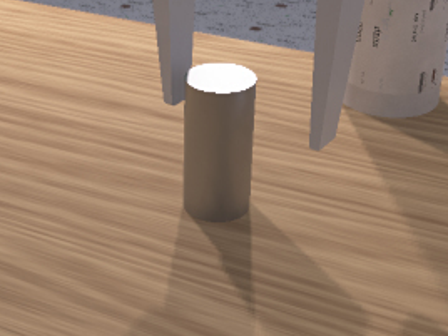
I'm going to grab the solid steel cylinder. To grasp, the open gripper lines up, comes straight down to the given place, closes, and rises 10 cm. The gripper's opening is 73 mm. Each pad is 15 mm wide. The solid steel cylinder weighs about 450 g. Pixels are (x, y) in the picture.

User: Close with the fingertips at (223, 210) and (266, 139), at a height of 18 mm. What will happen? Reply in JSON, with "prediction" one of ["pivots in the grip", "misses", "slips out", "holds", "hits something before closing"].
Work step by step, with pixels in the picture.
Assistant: Way in: clear.
The fingers overlap it by 51 mm from their tips.
Width at the pads: 32 mm
Once gripped, the pads press on it about 10° from head-on.
Weight: about 450 g
Center of mass: (218, 143), 12 mm horizontally from the middle of where it's gripped
The pads can hold that.
Answer: {"prediction": "holds"}
